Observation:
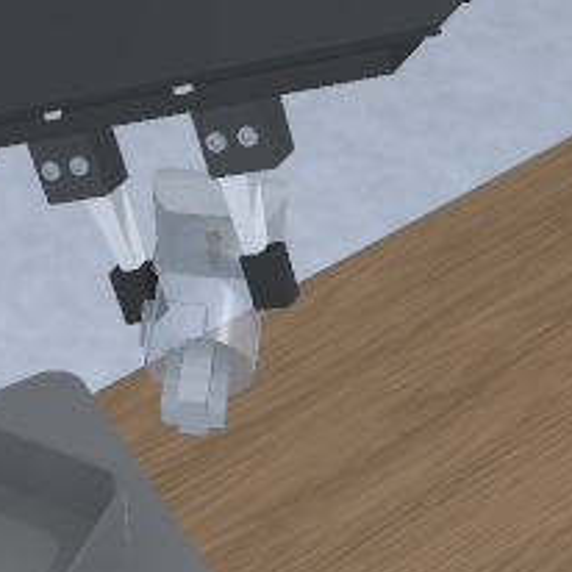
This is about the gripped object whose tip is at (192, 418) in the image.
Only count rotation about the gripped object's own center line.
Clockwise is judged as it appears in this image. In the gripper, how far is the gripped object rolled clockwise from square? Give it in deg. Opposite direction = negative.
26
